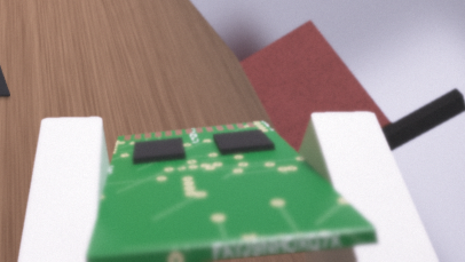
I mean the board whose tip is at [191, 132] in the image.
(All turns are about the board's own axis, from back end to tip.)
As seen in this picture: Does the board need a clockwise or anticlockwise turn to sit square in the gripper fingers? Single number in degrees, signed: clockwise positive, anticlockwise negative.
5

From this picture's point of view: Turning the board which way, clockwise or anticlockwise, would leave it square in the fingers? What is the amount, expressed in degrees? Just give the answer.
Clockwise, 5°

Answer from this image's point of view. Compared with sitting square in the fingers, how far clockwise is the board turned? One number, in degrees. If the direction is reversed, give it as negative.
-5

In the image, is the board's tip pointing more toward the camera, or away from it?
Away
